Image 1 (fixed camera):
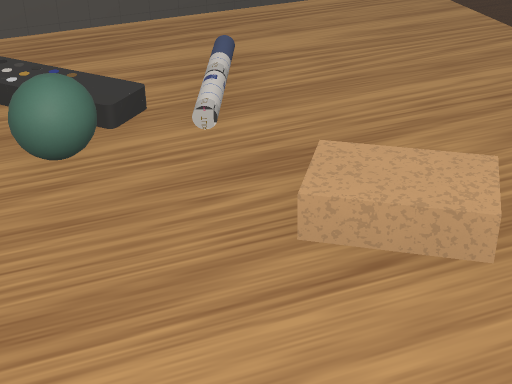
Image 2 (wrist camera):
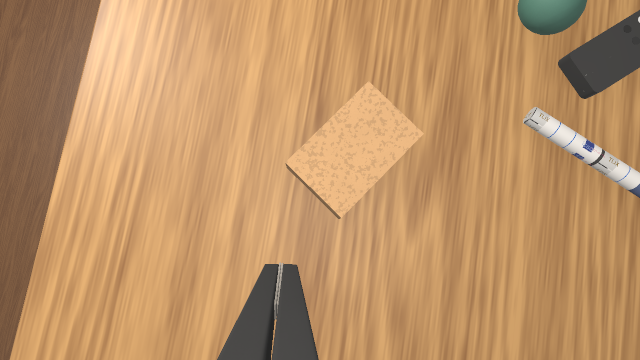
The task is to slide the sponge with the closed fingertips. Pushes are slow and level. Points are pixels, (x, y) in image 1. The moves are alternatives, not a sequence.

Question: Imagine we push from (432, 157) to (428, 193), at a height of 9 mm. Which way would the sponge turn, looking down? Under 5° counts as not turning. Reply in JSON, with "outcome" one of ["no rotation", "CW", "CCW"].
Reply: {"outcome": "CW"}

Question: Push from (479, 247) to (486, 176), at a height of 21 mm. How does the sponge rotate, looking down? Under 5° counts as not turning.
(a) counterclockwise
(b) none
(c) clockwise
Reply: a

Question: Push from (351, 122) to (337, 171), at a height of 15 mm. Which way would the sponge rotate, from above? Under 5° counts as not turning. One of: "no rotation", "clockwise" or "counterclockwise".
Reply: counterclockwise
